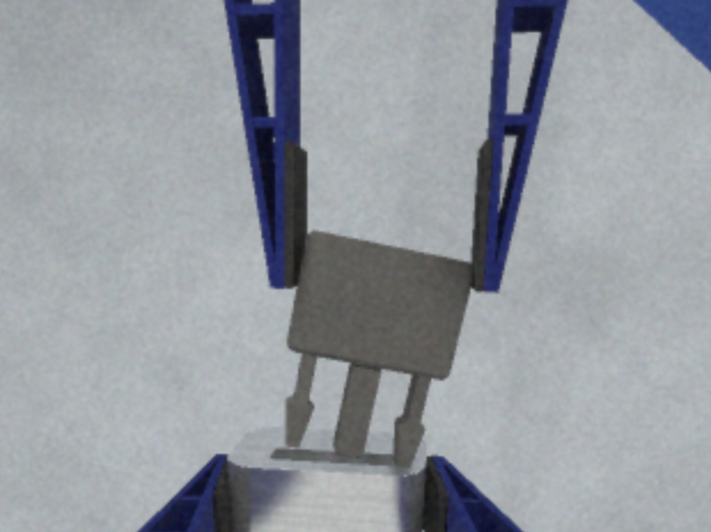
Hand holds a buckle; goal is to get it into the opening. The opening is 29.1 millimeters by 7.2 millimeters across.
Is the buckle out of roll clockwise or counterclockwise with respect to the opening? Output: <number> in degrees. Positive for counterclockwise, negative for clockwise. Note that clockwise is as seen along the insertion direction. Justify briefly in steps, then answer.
Across its leading end, its midline runs from [285, 441] to [407, 464]
Matched to the opening, that would run from [286, 438] to [408, 467]
So it's rolled about 11° counterclockwise
Answer: 11

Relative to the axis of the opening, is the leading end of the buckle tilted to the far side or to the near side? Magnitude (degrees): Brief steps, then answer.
If it were straight, the buckle would be seen about 71° from end-on
It's seen about 76° from end-on
Its tail end leans 76 - 71 = 5° to the far side, so its leading end points to the near side
Answer: 5° to the near side

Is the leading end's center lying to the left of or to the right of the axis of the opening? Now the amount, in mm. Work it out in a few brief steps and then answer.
Leading end at [346, 453], opening at [339, 457]
Gap along the axis ≈ 3.1 mm
Pushed straight in, it lands at [346, 467]
Its miss has a component of 7.6 px right
Scale that way ≈ 4.8 px/mm
Offset = 7.6 / 4.8 = 1.6 mm
Answer: 1.6 mm right

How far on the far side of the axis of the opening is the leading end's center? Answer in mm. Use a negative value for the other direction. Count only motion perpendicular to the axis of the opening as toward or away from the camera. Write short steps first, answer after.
Leading end at [346, 453], opening at [339, 457]
Gap along the axis ≈ 3.1 mm
Pushed straight in, it lands at [346, 467]
Its miss has a component of 9.8 px to the near side
Scale that way ≈ 1.64 px/mm
Offset = 9.8 / 1.64 = 6.0 mm
Answer: -6.0

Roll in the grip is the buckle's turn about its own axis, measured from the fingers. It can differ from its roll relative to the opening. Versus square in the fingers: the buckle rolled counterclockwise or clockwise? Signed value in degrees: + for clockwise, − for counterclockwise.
-11

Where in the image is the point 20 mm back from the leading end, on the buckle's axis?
[367, 356]

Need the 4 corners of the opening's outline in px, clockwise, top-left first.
[275, 448], [408, 455], [407, 467], [268, 459]

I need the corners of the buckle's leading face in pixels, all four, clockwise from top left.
[285, 437], [405, 459], [410, 468], [285, 446]

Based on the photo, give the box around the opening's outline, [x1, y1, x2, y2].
[268, 448, 408, 467]

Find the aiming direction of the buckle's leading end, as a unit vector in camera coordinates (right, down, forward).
[-0.19, 0.95, 0.24]

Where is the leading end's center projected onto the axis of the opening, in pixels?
[339, 443]
